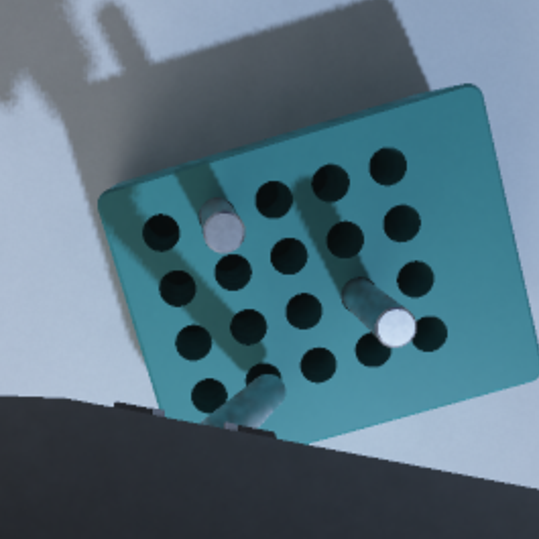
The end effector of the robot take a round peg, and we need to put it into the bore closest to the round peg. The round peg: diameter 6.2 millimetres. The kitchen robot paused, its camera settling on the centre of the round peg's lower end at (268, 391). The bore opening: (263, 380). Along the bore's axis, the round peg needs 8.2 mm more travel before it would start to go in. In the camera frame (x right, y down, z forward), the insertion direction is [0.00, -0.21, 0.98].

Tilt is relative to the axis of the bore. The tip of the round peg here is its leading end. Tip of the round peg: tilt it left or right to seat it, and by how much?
Left by 15°
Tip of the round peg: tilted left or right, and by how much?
Right by 15°
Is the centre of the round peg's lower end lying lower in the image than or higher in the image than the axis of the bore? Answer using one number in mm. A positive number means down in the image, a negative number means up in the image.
0
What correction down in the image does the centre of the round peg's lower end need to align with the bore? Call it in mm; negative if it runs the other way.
0
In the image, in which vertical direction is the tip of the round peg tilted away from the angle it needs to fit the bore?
Down
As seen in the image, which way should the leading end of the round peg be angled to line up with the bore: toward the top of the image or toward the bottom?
top
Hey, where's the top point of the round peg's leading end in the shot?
(269, 373)
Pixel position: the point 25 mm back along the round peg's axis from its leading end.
(239, 417)
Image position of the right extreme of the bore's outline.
(281, 380)
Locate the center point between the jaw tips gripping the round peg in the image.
(185, 463)
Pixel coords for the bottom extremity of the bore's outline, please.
(263, 398)
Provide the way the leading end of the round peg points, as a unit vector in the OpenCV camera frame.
[0.26, -0.14, 0.96]
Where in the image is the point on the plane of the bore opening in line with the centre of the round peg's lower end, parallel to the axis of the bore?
(265, 380)
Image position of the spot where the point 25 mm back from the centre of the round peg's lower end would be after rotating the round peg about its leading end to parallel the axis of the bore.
(281, 430)
